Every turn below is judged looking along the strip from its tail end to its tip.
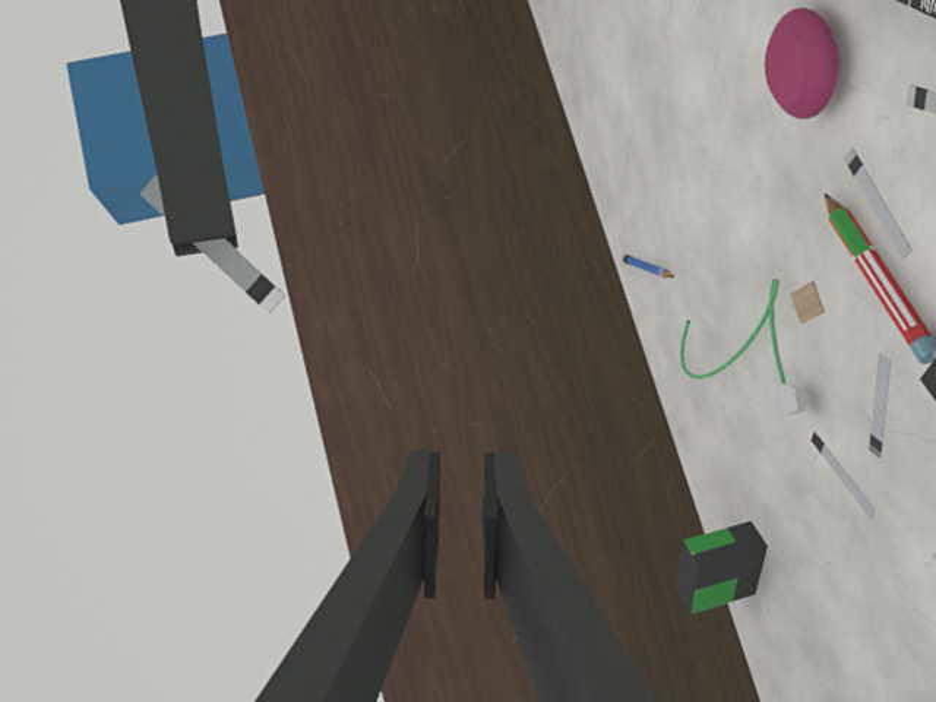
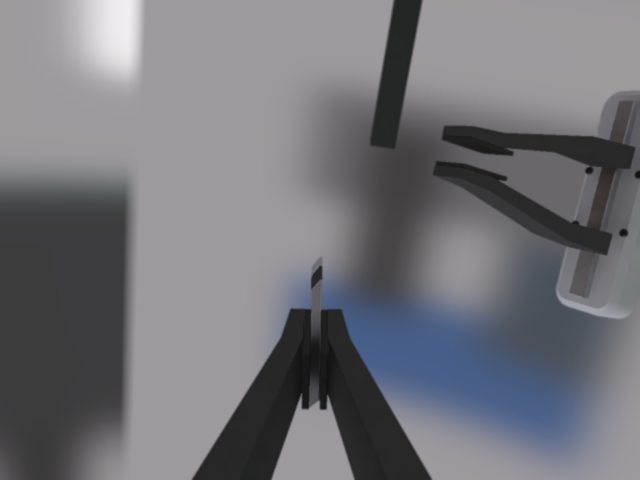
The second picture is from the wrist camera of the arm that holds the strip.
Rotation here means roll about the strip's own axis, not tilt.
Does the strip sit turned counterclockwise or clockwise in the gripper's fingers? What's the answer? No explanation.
clockwise
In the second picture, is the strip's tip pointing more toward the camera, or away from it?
away
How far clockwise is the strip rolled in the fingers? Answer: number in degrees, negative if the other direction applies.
+24
